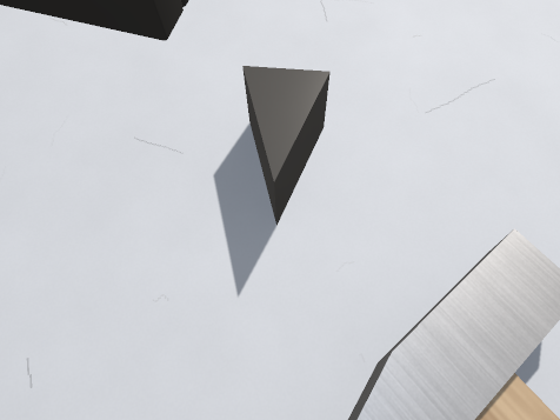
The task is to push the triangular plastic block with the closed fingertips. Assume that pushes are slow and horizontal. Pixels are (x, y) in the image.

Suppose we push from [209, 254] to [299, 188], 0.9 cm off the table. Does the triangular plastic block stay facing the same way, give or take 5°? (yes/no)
no

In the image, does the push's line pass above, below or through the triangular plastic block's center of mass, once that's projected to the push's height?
Below it

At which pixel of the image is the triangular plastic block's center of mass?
[283, 131]

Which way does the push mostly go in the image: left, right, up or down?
right
